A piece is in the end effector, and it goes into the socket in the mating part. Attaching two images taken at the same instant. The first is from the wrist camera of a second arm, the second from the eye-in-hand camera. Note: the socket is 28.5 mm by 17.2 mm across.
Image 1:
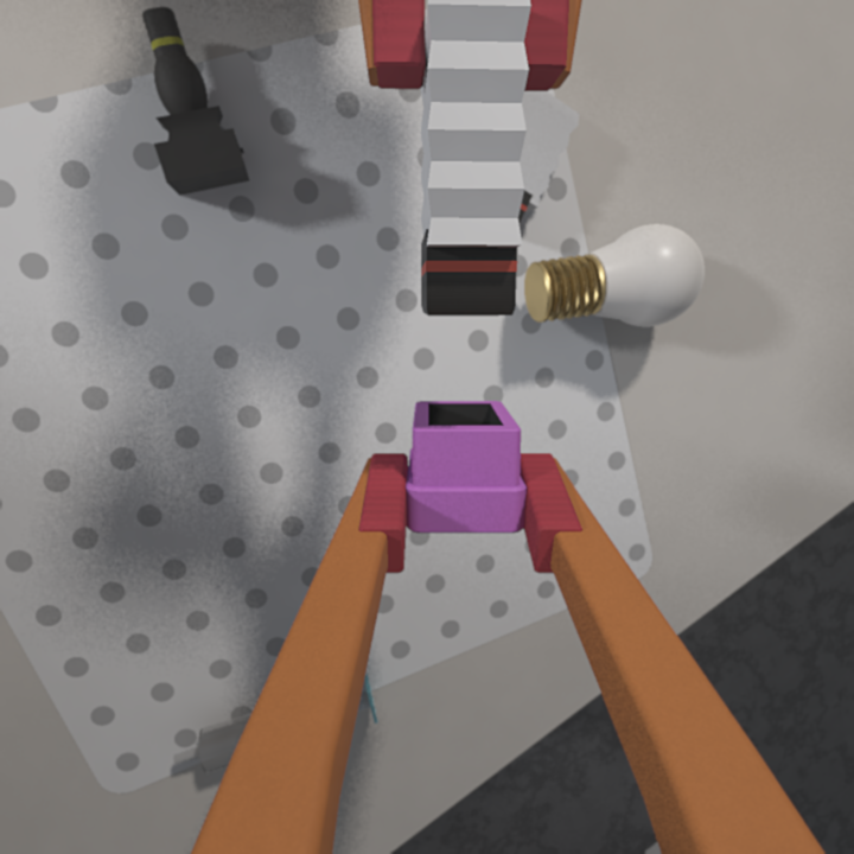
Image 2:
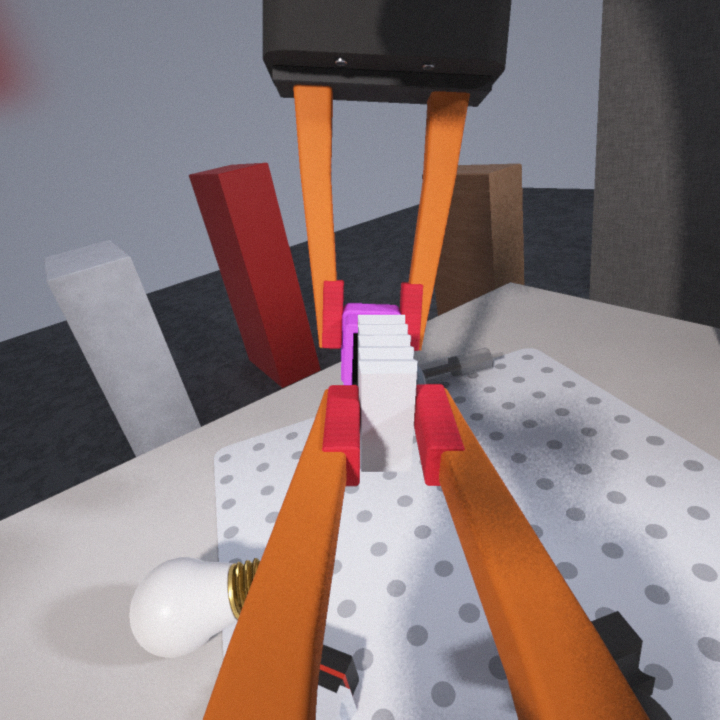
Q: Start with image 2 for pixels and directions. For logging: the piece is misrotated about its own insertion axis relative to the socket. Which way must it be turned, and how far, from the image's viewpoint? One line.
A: clockwise 2 degrees

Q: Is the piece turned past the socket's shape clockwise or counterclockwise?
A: counterclockwise

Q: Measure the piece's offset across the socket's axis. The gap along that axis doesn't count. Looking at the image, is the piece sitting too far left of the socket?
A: No

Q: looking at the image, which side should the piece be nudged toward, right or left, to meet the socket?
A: left

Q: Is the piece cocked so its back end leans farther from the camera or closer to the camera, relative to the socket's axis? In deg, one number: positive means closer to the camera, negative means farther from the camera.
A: 0

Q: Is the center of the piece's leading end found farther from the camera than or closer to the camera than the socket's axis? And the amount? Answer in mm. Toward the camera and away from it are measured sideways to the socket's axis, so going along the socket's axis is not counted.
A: closer, 18 mm

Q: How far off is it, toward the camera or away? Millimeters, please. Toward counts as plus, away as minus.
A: +18 mm
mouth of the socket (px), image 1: (462, 413)
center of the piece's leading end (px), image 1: (463, 313)
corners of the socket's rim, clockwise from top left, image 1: (428, 403), (490, 403), (504, 425), (428, 425)
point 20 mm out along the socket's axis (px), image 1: (463, 332)
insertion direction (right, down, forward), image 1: [0.00, 0.98, 0.22]
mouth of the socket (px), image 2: (371, 362)
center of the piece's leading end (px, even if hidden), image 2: (379, 348)
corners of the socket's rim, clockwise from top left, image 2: (353, 332), (392, 333), (388, 390), (351, 388)
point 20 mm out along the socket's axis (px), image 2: (372, 383)
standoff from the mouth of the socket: 25 mm
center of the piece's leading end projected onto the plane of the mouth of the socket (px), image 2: (376, 323)
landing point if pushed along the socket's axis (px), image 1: (461, 430)

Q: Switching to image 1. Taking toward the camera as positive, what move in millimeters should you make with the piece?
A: -19 mm
